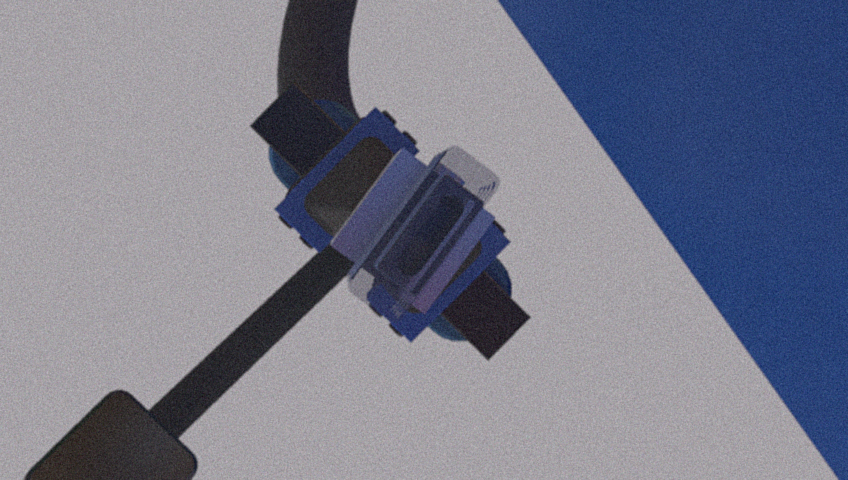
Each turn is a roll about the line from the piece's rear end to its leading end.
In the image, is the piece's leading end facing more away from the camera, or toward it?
toward
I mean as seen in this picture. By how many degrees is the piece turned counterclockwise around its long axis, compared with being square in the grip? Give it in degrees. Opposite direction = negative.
8.2
